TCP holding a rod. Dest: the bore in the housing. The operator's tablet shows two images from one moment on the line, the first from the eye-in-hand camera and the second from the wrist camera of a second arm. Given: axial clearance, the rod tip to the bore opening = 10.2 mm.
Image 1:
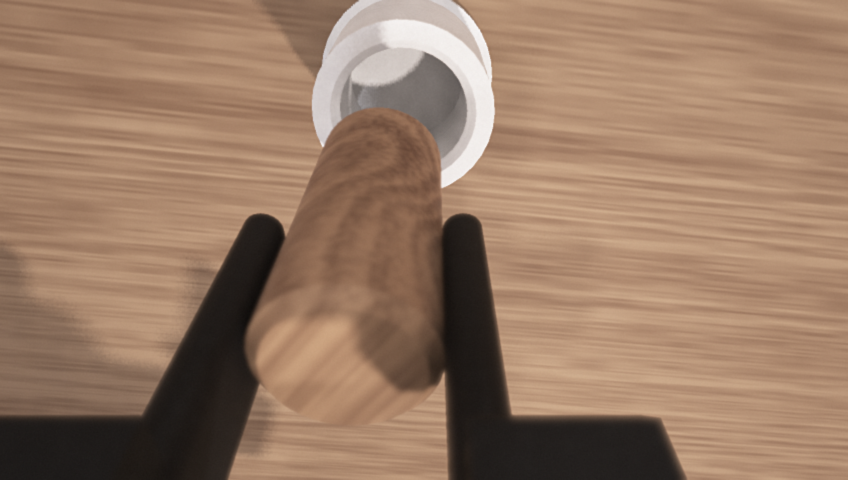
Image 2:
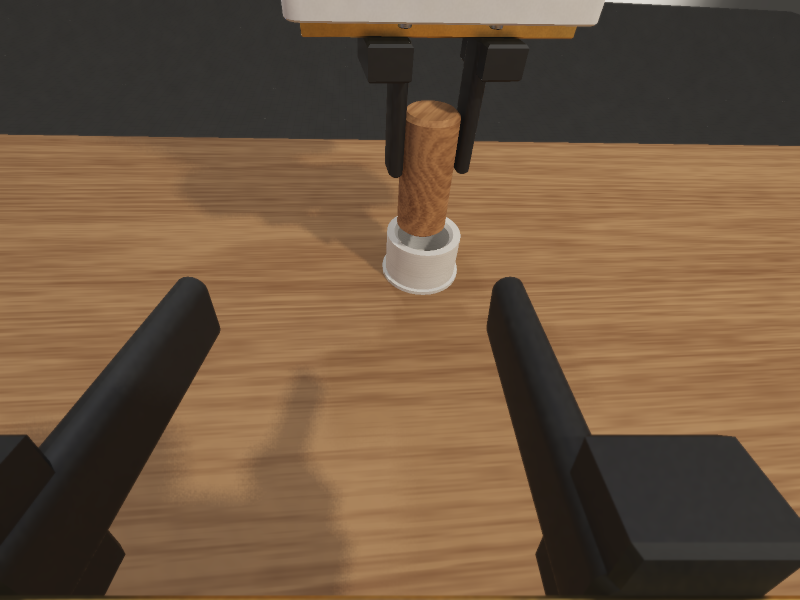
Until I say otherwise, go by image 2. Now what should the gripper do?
Move the rod 2.2 mm to the right and 7.3 mm away from the viewer. Then push it straight in.
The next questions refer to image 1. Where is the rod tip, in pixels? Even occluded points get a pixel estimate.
(382, 160)
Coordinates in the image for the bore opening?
(403, 116)
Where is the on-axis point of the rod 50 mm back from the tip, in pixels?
(354, 315)
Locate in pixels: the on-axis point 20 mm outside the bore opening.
(399, 154)
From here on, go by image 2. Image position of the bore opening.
(423, 231)
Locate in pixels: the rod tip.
(420, 224)
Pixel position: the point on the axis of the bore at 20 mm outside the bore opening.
(427, 201)
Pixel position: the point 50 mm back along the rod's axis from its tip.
(429, 134)
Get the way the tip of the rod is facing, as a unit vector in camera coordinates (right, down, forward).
[-0.04, 0.68, 0.73]
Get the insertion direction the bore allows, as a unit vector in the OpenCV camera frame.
[-0.06, 0.68, 0.73]
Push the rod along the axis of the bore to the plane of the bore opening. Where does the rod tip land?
(419, 239)
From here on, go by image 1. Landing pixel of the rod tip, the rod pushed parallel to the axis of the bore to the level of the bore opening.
(385, 141)
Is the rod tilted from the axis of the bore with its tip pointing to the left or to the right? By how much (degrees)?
Right, 0.7 degrees
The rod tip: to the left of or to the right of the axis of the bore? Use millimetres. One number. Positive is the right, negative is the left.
-3.3
